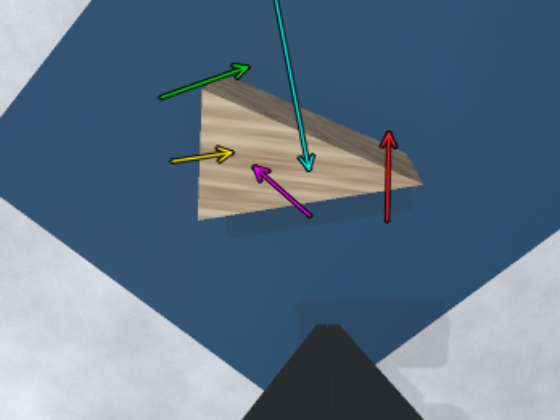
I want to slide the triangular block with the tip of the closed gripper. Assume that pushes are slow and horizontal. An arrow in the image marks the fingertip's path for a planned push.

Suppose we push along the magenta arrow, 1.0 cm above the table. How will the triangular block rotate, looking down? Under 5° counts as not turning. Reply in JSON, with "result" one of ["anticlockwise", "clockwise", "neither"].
{"result": "clockwise"}
